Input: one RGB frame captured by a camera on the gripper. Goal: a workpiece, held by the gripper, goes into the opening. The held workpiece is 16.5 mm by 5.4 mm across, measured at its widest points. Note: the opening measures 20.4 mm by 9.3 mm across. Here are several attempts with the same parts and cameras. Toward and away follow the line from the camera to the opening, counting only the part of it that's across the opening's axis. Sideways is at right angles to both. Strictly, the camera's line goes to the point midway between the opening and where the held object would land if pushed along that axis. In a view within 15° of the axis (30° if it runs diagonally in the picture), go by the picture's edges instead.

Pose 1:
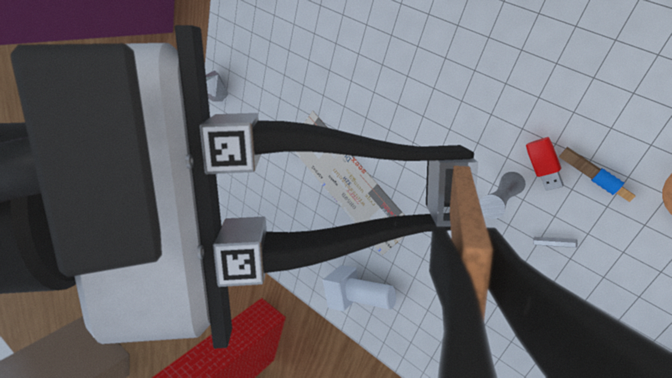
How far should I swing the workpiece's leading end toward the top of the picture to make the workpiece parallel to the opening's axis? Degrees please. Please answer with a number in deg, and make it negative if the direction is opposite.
0

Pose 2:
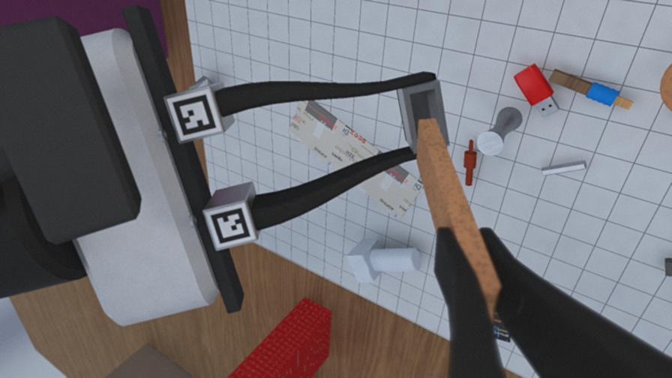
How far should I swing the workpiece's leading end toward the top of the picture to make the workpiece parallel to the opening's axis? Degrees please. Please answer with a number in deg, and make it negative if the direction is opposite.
-20

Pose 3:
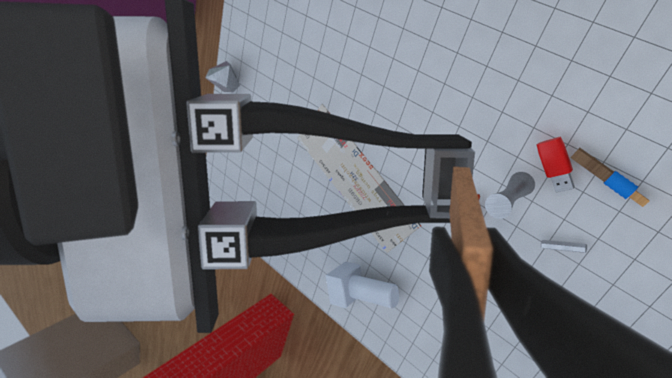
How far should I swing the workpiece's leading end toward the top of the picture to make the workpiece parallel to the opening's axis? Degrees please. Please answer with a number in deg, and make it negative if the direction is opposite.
0

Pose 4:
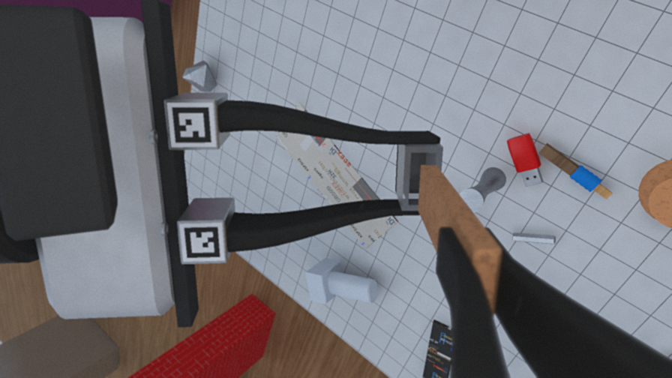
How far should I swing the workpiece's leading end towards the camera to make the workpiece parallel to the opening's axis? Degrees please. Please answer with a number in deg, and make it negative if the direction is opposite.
0

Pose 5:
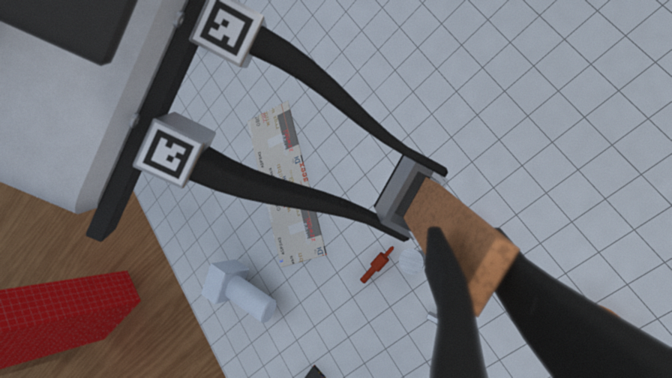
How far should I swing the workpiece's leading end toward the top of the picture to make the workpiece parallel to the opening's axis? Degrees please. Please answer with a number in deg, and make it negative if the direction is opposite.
0

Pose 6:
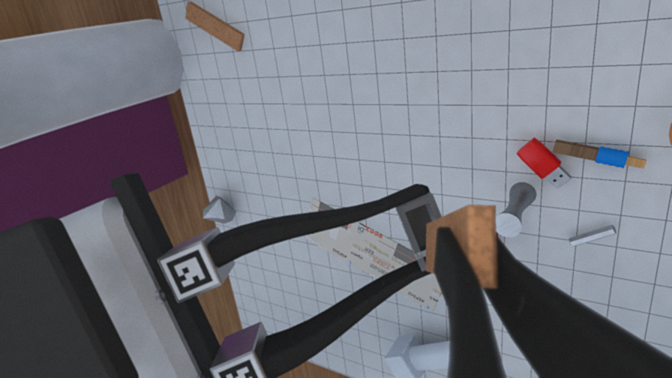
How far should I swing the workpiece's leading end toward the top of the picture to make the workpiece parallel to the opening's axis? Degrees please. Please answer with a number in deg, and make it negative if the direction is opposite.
15

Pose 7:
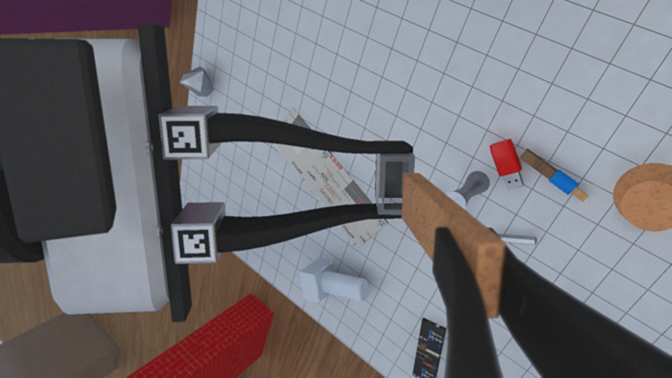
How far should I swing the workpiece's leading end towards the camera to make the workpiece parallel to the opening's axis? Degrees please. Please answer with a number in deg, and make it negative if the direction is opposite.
1

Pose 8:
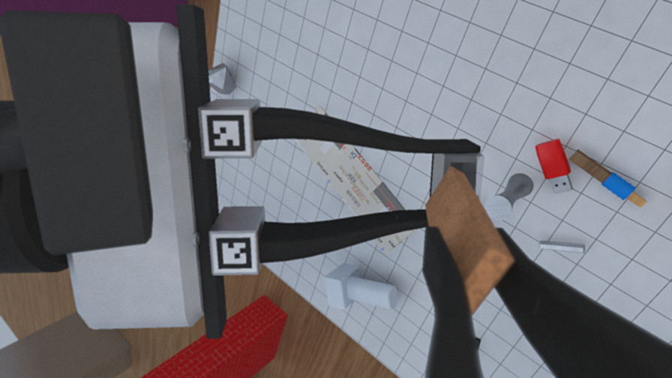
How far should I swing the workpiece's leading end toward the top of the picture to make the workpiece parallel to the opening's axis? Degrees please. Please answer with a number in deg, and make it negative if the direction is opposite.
0
